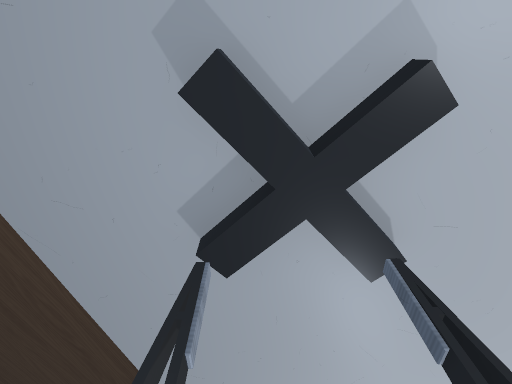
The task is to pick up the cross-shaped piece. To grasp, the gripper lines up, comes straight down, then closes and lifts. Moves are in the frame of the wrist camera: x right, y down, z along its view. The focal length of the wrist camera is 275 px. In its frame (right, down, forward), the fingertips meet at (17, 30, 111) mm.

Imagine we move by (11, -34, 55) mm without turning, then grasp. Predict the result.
It's held firmly, and lifts cleanly.

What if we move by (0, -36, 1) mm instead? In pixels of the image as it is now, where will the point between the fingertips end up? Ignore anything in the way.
(296, 176)

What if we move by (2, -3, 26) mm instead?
(292, 246)
